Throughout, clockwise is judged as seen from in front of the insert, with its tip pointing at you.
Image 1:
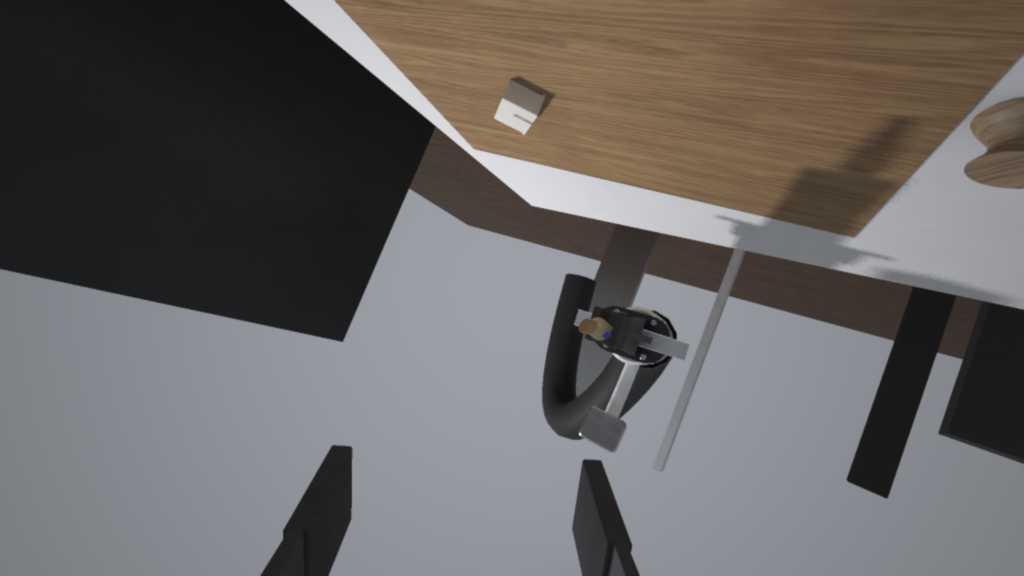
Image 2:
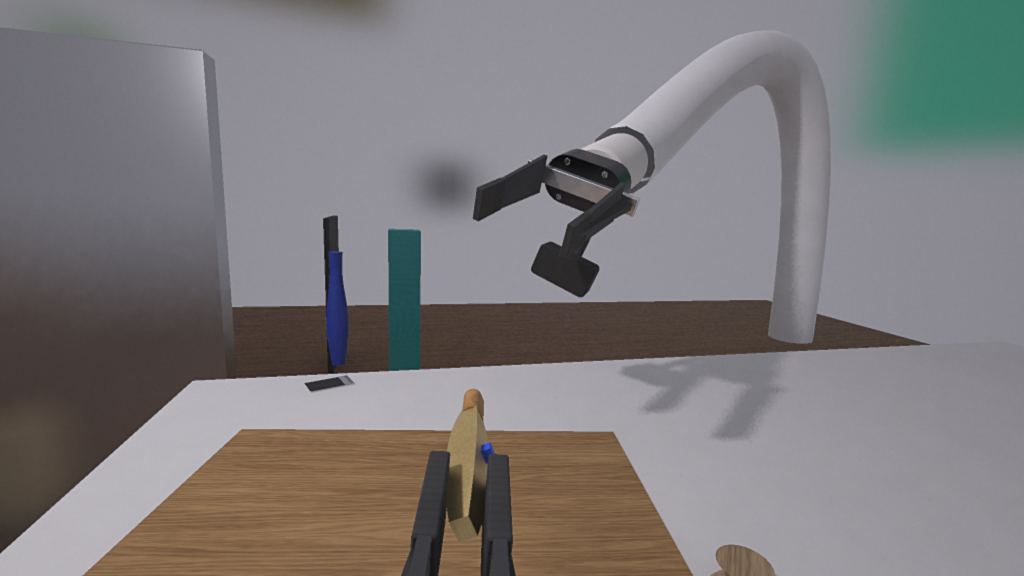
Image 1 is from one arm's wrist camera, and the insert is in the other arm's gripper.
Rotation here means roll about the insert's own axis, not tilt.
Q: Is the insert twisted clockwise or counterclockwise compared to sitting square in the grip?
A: Clockwise
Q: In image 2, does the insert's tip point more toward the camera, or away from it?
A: Away
